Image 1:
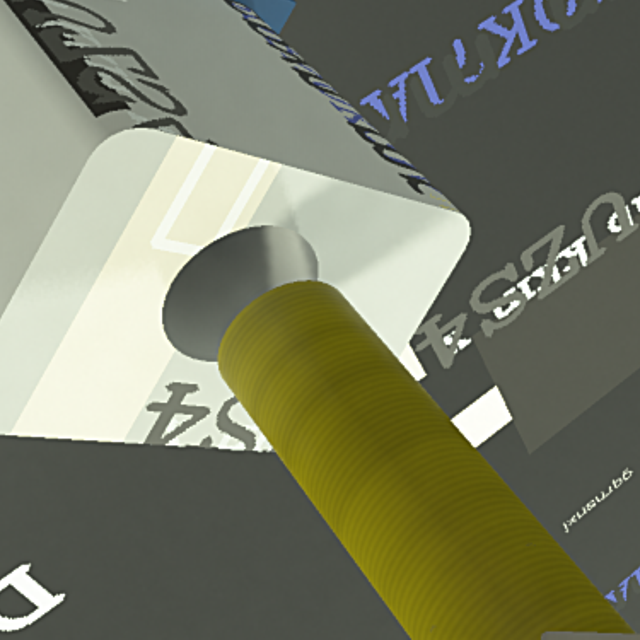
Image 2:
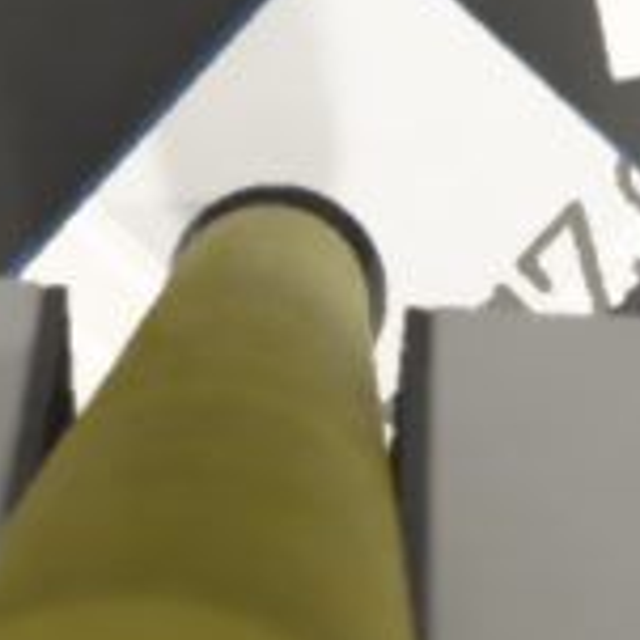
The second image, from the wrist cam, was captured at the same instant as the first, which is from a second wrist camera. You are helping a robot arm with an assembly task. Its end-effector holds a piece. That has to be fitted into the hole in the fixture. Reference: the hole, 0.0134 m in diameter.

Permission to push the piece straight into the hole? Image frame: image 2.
Yes. It's lined up and straight, so push it straight in.
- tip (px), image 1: x=285, y=338
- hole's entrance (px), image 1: x=243, y=294
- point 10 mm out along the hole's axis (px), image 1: x=299, y=365
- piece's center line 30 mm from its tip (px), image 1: x=491, y=597
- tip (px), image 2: x=268, y=303
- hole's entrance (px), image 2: x=275, y=296
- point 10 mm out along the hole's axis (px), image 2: x=270, y=317
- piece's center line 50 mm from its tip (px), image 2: x=228, y=481
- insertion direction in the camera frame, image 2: [0.01, -0.13, 0.99]
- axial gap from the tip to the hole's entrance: 6.9 mm
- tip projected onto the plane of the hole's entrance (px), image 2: x=272, y=289
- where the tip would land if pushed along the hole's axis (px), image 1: x=247, y=290
